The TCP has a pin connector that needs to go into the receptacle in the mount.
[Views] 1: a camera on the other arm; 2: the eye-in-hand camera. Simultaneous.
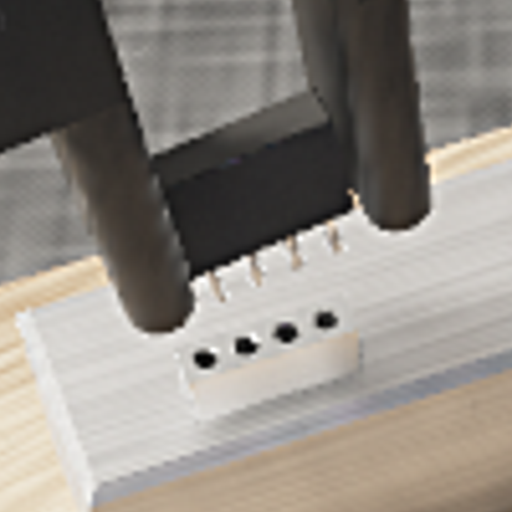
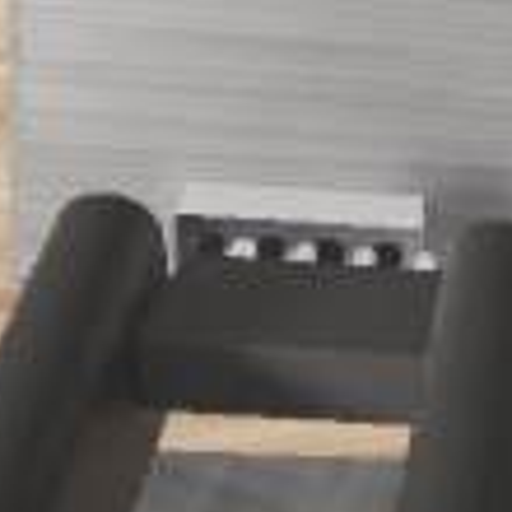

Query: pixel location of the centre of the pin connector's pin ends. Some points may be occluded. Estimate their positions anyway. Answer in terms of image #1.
(277, 272)
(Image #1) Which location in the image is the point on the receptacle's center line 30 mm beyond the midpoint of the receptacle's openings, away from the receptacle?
(232, 153)
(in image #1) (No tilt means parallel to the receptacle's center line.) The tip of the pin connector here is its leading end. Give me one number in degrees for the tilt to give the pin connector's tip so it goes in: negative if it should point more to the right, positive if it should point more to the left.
+5.7°
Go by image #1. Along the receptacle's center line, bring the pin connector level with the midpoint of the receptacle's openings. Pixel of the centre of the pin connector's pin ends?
(284, 312)
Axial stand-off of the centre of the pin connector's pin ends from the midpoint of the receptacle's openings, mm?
7 mm
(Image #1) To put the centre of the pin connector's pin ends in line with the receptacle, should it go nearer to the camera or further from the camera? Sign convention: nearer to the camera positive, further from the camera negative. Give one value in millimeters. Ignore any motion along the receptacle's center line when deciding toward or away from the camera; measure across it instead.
4
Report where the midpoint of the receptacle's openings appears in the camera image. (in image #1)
(266, 338)
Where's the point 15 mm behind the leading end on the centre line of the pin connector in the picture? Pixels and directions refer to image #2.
(301, 338)
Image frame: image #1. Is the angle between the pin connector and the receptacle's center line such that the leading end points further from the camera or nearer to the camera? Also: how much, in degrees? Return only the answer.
1.6° further
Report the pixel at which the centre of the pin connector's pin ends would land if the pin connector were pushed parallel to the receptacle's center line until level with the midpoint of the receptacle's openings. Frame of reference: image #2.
(340, 223)
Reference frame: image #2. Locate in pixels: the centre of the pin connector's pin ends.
(335, 256)
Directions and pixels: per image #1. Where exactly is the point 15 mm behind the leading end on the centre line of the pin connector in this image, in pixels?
(249, 184)
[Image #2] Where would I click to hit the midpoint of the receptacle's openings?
(300, 254)
